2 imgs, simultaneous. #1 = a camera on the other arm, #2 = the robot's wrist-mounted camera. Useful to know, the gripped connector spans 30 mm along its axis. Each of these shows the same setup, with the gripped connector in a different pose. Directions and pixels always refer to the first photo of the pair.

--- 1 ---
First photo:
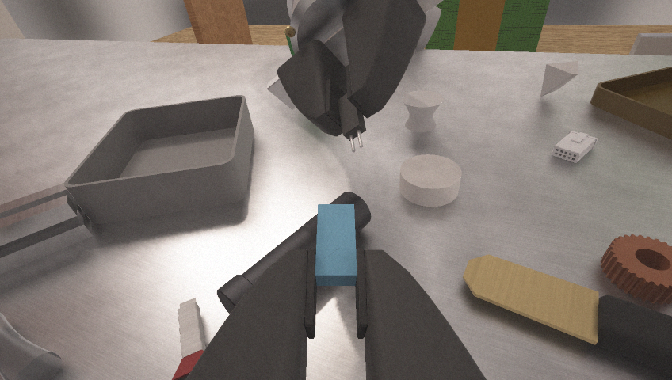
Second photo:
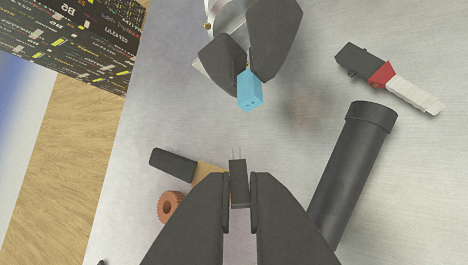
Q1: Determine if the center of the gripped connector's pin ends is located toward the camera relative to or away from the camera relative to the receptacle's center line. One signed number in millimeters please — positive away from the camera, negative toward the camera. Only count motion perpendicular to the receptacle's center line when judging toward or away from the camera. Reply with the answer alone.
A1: -2.7
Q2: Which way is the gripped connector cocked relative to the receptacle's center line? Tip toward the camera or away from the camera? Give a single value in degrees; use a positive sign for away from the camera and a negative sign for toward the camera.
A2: 1.3
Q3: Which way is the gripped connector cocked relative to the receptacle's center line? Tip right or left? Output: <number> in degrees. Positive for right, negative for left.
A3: 5.3
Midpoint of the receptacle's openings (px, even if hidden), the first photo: (336, 211)
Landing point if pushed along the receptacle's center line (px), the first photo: (360, 205)

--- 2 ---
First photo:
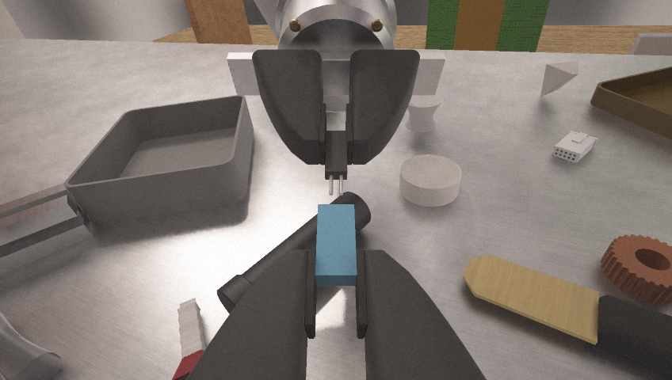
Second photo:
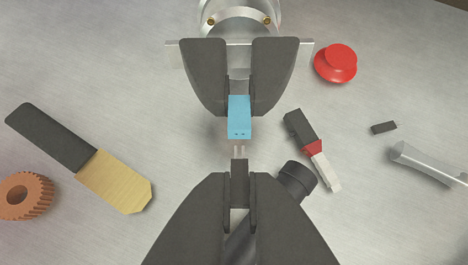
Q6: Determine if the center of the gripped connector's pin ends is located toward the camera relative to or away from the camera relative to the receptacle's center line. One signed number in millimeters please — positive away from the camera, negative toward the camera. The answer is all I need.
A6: 0.0
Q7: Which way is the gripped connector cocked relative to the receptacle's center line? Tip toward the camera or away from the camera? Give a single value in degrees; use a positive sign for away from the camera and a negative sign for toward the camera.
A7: 0.0
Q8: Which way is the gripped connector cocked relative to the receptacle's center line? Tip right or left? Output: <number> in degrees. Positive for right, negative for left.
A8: 0.0
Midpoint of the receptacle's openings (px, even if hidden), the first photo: (336, 211)
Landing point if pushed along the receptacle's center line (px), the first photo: (336, 211)

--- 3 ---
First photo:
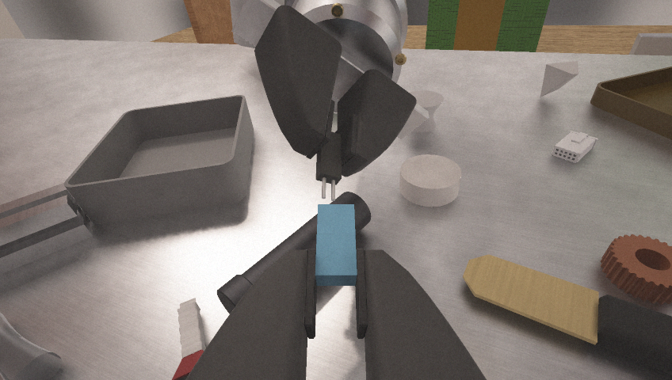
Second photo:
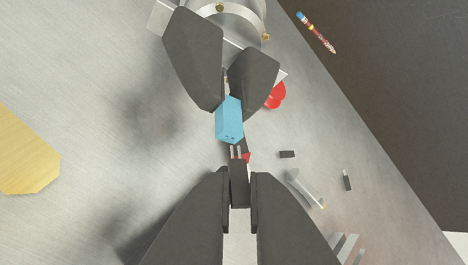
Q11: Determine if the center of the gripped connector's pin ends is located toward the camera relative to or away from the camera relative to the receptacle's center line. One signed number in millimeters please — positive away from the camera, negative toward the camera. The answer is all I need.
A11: -0.7
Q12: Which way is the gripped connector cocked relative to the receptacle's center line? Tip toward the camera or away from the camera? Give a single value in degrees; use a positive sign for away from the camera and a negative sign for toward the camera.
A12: 2.6
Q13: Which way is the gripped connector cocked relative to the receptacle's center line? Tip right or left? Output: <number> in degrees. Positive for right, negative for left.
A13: 0.3
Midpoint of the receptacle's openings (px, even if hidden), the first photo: (336, 211)
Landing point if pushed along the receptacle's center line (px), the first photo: (328, 209)

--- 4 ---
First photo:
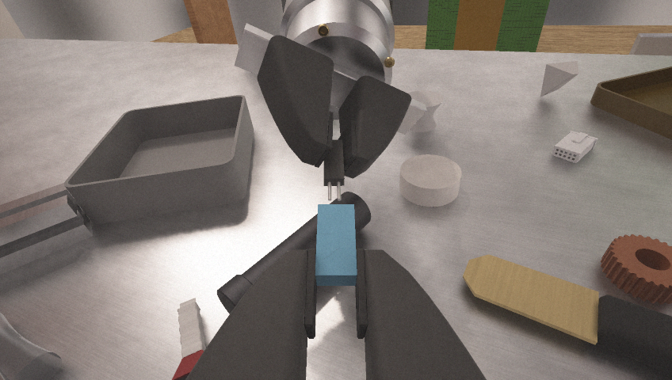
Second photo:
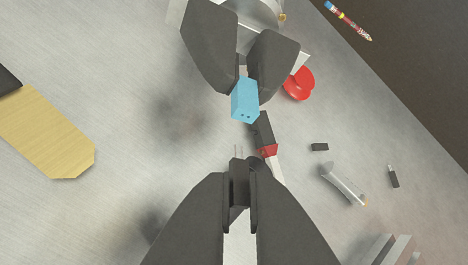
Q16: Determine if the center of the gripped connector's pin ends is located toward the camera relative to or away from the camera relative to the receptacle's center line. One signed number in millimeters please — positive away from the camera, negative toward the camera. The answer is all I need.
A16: 9.3
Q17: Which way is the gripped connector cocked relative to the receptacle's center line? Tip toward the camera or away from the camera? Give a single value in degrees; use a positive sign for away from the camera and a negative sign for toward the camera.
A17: 0.1
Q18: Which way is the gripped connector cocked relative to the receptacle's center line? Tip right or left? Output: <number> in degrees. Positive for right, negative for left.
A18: 1.6
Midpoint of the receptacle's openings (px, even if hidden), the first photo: (336, 211)
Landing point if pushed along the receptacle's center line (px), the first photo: (334, 225)

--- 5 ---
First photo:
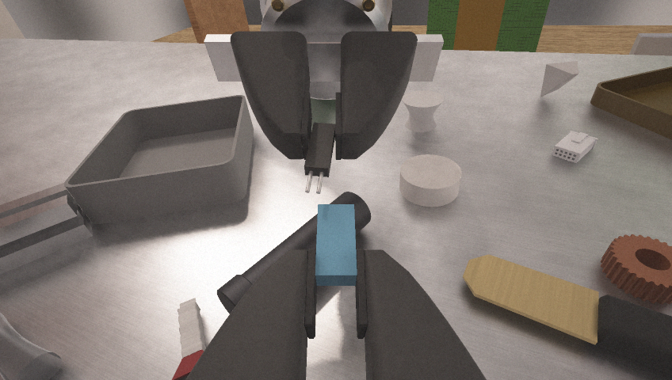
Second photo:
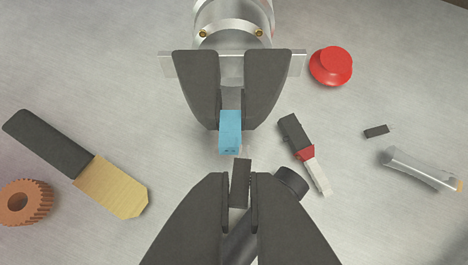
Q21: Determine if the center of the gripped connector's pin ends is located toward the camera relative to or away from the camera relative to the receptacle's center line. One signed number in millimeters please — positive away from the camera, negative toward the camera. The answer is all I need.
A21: -8.2
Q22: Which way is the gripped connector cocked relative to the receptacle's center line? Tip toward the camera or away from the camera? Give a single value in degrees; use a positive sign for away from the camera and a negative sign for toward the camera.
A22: 0.8
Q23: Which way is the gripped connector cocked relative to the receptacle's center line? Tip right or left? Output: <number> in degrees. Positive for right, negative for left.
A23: -6.2
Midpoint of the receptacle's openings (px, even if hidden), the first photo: (336, 211)
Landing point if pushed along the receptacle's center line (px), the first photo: (312, 196)

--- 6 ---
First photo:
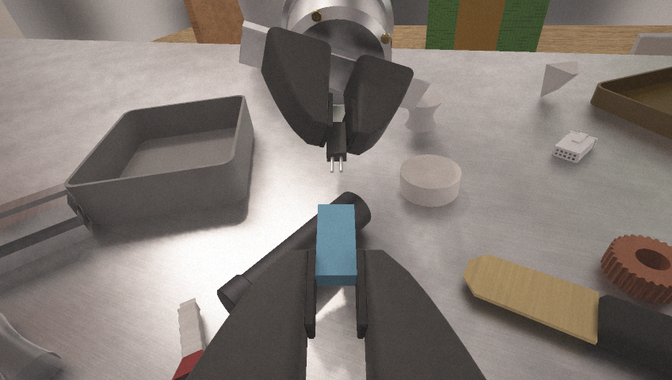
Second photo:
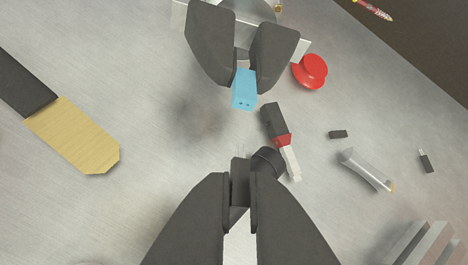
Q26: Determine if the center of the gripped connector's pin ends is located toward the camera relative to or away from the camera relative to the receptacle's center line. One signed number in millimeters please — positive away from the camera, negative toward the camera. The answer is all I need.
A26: 4.9
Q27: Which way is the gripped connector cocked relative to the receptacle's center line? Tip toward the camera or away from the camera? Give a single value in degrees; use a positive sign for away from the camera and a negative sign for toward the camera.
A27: -6.6
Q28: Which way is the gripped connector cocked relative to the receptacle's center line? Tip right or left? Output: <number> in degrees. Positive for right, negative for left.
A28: 0.1
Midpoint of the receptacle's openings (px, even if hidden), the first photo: (336, 211)
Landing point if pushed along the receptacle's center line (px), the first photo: (336, 219)
